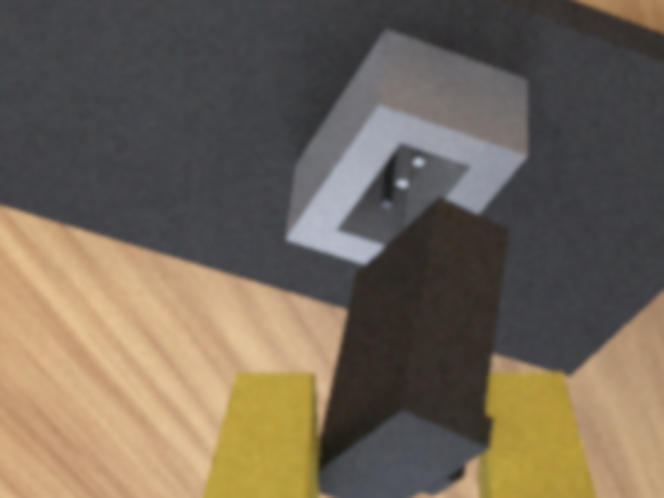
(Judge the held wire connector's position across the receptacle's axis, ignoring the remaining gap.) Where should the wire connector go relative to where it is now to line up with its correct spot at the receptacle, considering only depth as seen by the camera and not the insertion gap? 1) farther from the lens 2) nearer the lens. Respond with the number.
1
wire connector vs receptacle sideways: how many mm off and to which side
2.3 mm, right
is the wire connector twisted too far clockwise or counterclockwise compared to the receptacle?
clockwise
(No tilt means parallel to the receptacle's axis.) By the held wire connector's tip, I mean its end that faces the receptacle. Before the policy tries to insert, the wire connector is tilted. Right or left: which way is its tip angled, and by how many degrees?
Right, 6.0 degrees
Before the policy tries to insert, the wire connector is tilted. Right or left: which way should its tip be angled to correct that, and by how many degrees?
Left, 6.0 degrees
